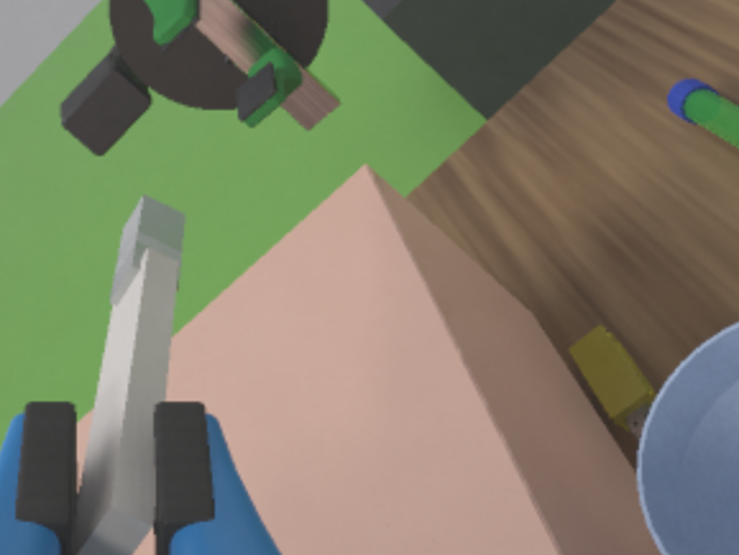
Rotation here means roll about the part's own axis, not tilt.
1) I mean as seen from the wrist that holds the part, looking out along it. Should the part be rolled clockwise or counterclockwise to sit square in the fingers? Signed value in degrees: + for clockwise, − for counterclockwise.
-26

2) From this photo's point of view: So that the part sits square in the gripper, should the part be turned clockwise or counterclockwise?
counterclockwise

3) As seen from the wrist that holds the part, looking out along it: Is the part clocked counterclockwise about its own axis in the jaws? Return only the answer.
no

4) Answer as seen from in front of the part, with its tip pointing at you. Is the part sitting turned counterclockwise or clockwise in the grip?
counterclockwise
